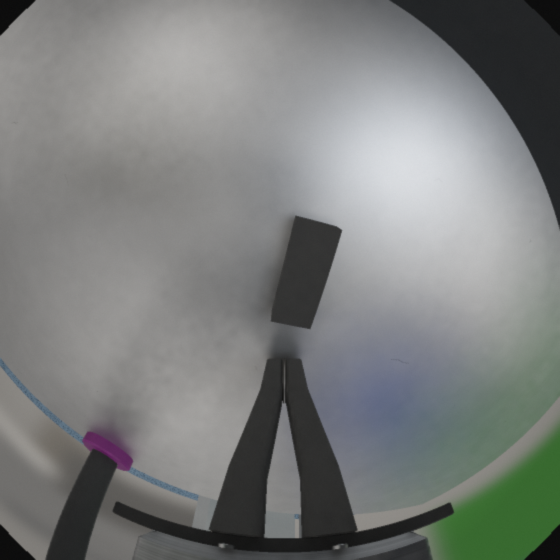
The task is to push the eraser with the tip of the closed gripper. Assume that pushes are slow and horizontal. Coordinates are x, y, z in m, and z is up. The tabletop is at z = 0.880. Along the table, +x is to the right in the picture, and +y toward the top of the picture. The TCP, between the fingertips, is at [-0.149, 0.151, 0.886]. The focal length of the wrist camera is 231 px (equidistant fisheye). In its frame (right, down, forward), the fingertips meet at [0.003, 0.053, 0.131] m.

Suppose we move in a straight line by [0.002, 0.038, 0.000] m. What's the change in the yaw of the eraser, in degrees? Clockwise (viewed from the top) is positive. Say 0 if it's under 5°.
0
